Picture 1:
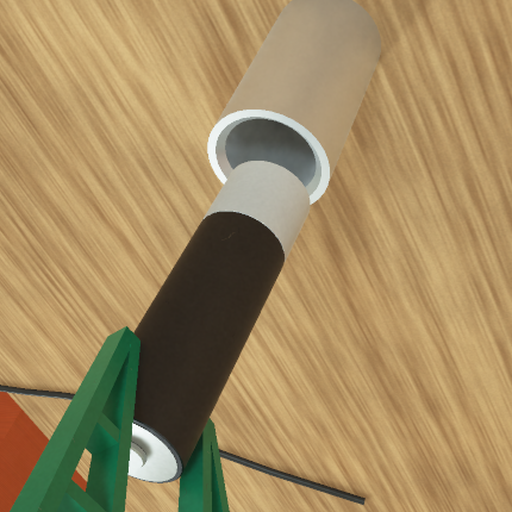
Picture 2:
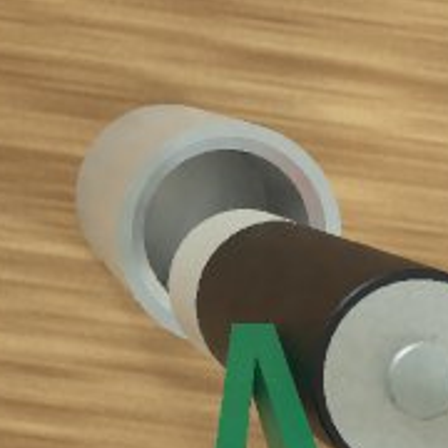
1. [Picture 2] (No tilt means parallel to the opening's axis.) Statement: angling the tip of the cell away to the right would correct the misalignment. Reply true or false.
true

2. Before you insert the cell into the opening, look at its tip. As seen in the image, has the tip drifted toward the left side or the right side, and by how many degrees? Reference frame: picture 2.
The left side, 2 degrees

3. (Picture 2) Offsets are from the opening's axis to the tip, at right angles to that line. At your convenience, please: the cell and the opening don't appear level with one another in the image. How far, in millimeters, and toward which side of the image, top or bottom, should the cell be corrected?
Toward the top, 4.7 mm
